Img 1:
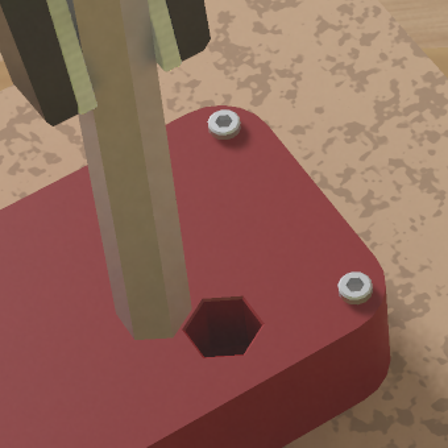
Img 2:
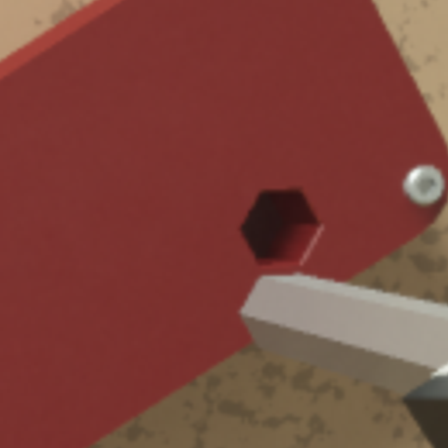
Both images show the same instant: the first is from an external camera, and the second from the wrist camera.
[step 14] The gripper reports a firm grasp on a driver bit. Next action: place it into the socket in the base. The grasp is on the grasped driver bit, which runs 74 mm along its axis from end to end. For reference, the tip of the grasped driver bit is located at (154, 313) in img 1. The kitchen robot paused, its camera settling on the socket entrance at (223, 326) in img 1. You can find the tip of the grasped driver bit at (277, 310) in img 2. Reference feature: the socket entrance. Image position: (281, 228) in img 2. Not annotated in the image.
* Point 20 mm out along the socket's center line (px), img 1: (209, 242)
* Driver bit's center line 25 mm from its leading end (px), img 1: (135, 203)
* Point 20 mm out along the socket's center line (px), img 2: (351, 235)
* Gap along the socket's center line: 17.1 mm
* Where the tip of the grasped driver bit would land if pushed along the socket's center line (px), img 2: (222, 298)
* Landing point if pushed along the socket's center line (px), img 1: (168, 383)
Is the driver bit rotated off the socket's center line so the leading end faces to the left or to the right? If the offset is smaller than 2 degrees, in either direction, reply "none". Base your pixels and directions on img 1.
none
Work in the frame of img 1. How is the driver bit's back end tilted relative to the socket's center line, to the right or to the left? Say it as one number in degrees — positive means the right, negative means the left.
+1
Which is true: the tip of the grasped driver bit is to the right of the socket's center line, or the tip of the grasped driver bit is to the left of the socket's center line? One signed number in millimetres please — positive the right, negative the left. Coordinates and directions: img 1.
-8.8
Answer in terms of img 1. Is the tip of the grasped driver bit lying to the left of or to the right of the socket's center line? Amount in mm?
8.8 mm left
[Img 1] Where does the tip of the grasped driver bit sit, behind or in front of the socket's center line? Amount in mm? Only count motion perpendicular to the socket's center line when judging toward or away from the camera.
7.7 mm in front
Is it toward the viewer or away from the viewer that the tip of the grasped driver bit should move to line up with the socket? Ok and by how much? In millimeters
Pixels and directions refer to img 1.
7.7 mm away
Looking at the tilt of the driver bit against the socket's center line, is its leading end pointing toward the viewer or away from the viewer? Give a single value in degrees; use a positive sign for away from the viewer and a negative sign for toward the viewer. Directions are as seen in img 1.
+2
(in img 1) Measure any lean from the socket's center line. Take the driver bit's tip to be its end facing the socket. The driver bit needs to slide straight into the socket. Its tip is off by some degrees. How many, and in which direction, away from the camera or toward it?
2 degrees, away from the camera.
